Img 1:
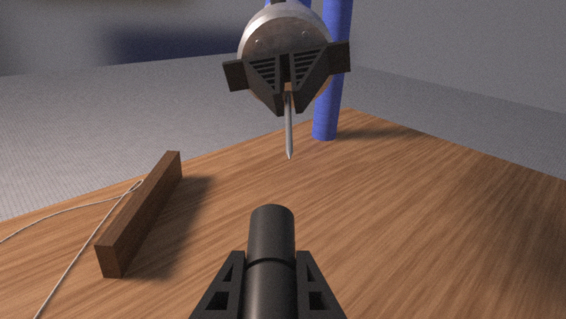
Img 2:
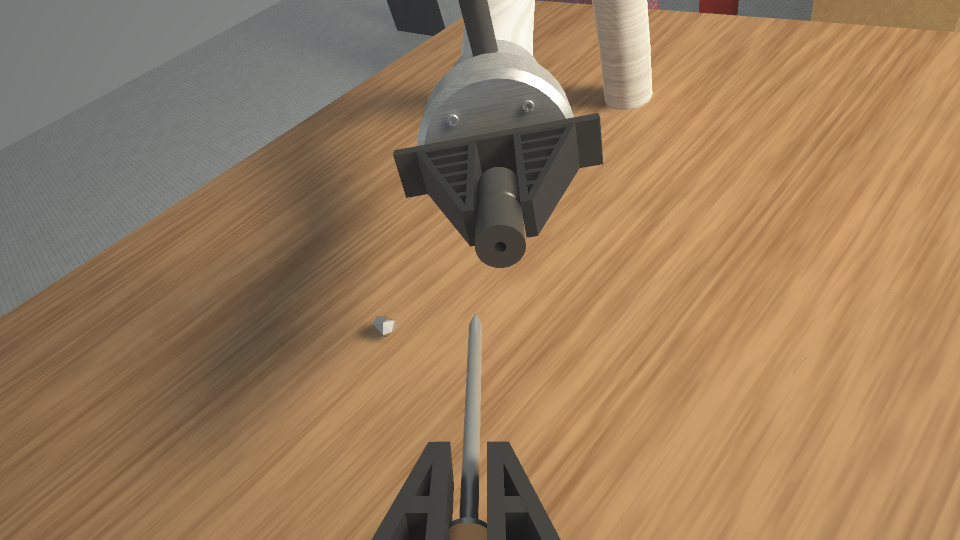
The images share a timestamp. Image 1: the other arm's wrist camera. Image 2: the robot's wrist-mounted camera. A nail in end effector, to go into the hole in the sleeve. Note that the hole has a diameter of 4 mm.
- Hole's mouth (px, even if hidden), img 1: (272, 219)
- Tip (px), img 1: (289, 159)
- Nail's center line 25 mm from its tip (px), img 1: (288, 129)
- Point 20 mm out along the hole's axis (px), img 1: (273, 183)
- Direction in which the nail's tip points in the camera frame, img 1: [0.00, 0.63, -0.78]
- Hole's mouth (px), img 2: (500, 247)
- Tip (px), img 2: (475, 313)
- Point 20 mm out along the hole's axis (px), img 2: (501, 282)
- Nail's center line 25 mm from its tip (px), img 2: (473, 379)
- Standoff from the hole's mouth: 0.035 m
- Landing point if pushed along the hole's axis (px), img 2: (478, 246)
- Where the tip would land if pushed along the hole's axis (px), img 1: (291, 216)

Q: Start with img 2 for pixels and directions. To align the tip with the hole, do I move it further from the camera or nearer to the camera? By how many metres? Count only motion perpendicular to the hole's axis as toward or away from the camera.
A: 0.000 m

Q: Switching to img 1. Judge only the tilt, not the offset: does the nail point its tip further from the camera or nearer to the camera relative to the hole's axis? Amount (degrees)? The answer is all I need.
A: 0 deg

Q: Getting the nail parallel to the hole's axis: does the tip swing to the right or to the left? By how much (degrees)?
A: 0 deg

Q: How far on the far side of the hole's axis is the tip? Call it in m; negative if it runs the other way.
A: -0.002

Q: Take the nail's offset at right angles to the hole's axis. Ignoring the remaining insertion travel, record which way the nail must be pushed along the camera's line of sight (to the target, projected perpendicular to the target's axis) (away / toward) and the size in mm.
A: Away, 2 mm
